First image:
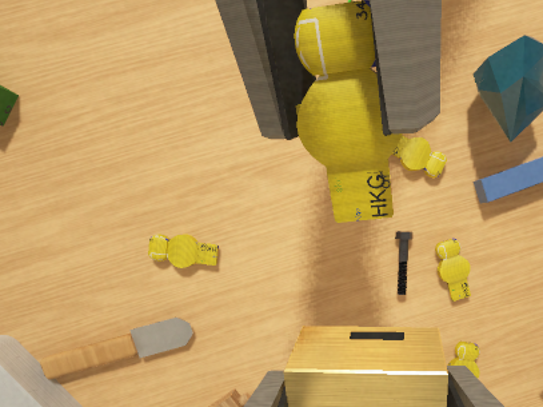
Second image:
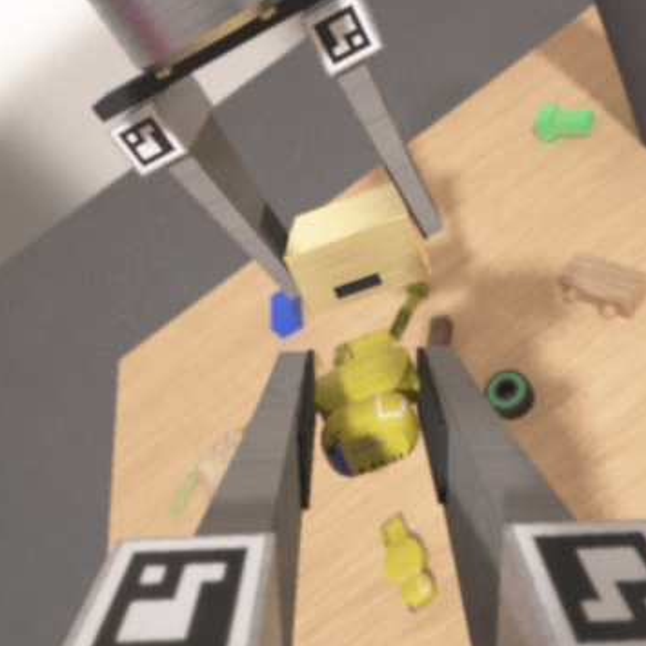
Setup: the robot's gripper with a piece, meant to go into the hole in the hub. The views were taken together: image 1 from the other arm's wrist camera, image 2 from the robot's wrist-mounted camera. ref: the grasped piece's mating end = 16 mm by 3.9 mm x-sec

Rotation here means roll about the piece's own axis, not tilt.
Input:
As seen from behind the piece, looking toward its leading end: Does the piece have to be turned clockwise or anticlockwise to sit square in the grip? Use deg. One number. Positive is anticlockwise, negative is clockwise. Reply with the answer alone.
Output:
-21
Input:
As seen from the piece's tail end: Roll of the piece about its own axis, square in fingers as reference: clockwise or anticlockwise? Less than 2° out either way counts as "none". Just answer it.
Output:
Anticlockwise
